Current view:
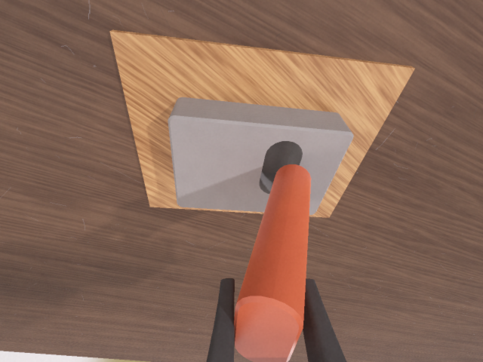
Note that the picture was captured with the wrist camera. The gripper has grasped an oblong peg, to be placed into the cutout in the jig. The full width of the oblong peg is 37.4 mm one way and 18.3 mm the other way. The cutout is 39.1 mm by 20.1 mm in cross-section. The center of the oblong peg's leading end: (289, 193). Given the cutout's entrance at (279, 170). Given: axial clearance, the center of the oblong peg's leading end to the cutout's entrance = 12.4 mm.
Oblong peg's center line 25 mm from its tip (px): (284, 224)
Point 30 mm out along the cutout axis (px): (288, 211)
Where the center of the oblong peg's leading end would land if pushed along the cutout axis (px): (286, 178)
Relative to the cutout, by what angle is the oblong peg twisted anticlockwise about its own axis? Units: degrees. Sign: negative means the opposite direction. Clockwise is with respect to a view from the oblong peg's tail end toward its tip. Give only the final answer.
3.9
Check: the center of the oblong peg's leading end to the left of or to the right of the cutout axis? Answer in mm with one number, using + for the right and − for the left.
2.5
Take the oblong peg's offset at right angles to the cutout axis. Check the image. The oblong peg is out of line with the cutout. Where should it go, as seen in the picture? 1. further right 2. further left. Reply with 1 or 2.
2
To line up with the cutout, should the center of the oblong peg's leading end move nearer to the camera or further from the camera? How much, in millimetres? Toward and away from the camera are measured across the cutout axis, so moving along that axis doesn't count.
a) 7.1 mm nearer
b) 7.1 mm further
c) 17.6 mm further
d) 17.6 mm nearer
a
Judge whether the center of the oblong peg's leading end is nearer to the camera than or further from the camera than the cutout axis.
Further
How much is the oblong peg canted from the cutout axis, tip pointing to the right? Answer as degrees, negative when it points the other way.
13.0
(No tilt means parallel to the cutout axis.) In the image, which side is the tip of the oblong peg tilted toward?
Right
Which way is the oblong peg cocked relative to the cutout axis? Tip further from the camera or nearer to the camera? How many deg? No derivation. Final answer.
14.3 degrees further
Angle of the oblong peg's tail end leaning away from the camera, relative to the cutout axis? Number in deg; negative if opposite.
-14.3
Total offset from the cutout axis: 7.6 mm
